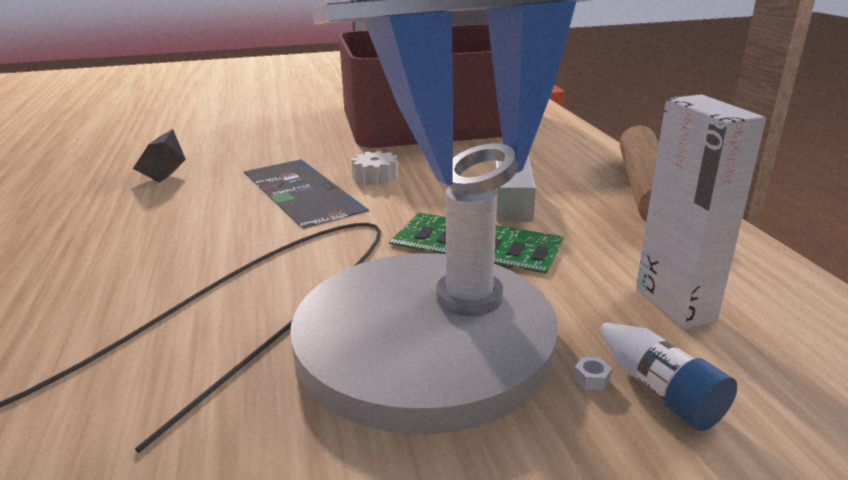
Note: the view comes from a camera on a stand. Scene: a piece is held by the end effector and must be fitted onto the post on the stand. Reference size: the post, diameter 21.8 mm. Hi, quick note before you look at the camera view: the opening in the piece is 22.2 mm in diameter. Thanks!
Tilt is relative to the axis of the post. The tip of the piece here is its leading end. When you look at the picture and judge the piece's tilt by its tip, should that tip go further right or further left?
The tip should go further left.
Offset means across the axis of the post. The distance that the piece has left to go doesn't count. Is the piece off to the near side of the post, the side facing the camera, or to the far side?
far
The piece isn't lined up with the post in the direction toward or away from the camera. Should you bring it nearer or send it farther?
Nearer
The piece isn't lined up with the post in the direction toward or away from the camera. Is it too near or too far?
Too far
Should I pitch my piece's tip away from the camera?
No.
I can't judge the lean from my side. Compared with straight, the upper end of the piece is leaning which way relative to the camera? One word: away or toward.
toward
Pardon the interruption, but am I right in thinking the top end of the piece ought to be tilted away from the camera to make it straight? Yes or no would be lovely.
Yes
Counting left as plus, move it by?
4.8 mm
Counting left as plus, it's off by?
-4.8 mm
